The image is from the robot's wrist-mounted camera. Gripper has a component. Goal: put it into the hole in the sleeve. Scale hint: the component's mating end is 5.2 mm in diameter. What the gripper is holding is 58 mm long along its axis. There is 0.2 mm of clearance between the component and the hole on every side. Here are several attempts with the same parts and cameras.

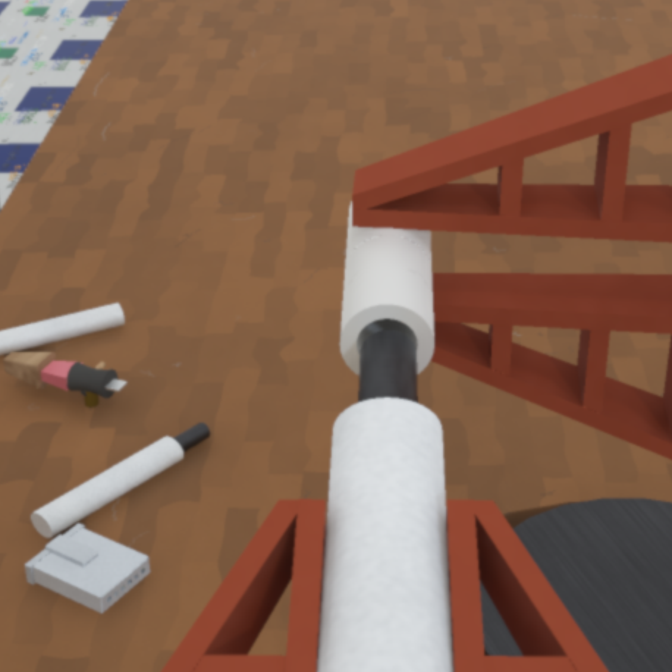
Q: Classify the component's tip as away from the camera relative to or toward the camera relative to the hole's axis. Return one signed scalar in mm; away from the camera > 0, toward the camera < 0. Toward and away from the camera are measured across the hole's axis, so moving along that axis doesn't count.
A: 0.0

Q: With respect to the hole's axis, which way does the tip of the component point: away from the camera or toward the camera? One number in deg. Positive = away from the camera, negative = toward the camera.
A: 0

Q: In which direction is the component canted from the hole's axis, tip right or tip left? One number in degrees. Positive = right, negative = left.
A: 0

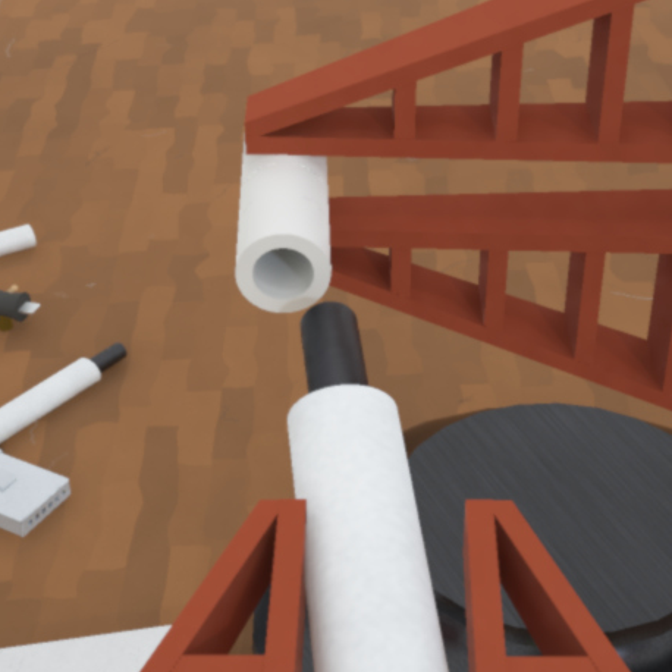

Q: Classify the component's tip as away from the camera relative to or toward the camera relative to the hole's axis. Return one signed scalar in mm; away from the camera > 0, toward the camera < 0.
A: +2.3

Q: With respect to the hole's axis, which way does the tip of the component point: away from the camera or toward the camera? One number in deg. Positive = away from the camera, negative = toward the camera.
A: -4

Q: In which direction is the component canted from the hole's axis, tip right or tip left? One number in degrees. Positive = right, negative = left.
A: -5

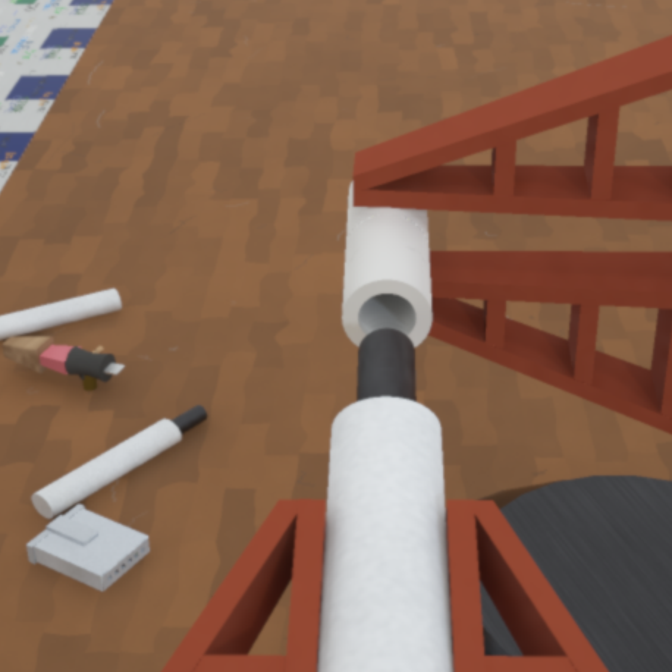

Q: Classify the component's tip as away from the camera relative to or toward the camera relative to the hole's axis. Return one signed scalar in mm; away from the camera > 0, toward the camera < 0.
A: -1.6

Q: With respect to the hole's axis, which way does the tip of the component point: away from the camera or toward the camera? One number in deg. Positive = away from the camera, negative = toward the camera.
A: 0

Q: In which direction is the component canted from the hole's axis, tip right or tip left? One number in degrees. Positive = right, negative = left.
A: 0

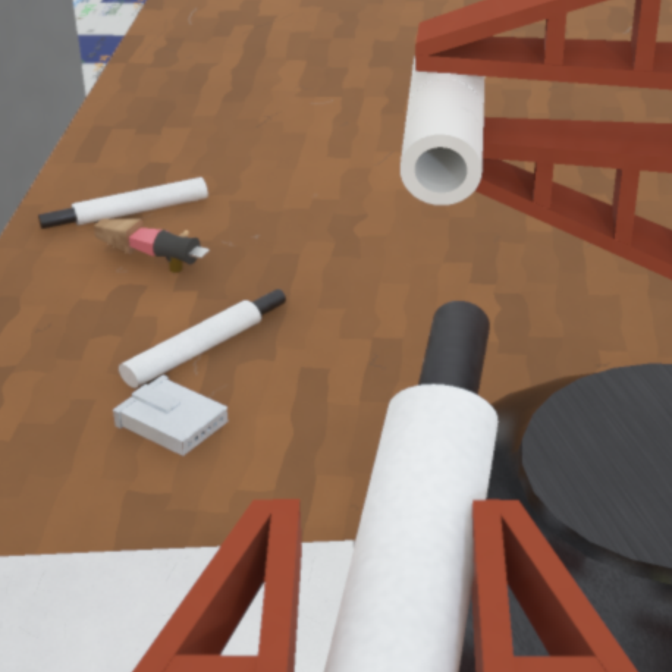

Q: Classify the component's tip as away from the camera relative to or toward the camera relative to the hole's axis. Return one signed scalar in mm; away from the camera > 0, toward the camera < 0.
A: -0.7

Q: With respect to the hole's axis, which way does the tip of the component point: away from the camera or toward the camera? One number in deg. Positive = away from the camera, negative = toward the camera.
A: -5

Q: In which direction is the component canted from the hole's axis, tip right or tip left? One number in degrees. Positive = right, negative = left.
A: +6
